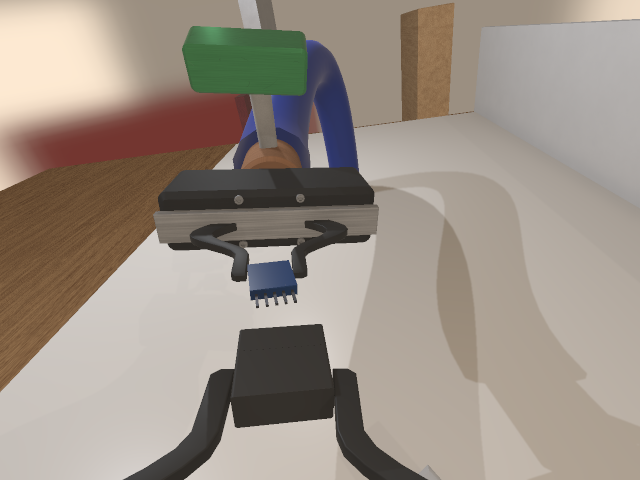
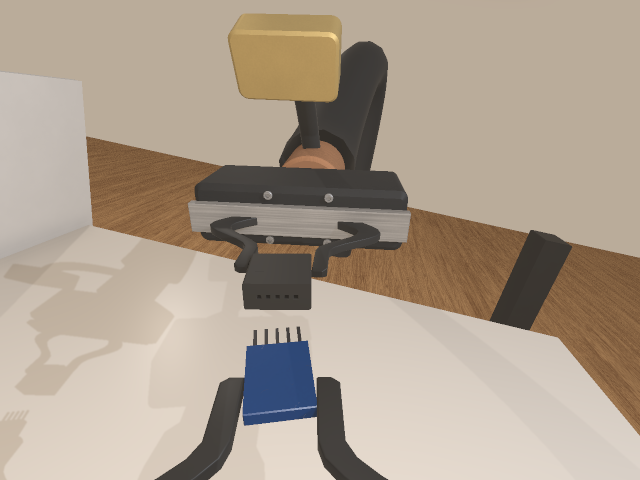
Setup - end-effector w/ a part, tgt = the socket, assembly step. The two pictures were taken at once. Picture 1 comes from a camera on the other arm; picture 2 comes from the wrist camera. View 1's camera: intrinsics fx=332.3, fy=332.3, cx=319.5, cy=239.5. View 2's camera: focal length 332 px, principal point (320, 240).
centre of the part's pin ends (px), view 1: (276, 304)
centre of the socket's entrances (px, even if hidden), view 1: (282, 340)
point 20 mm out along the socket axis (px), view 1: (281, 302)
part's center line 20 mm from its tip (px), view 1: (270, 277)
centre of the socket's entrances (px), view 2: (277, 297)
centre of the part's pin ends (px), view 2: (276, 329)
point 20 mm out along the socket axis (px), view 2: (271, 333)
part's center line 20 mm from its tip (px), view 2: (279, 381)
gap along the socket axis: 19 mm
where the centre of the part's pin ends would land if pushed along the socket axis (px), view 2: (281, 296)
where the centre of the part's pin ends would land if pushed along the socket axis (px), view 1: (277, 340)
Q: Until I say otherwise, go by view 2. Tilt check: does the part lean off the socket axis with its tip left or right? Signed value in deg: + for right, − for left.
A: -7
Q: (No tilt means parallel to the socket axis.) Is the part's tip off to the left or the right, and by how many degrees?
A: The left, 7°
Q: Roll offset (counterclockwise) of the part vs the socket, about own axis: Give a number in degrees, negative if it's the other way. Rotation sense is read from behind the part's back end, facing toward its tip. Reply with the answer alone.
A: 0
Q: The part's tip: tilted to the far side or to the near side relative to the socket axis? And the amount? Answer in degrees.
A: 2 degrees to the near side
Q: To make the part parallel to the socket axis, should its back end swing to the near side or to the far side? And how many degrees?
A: 2 degrees to the near side
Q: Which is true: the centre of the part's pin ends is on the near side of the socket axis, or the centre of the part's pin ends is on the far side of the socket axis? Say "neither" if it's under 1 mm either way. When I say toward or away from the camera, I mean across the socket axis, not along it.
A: neither
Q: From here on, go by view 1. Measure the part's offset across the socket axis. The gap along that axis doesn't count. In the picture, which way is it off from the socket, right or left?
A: left
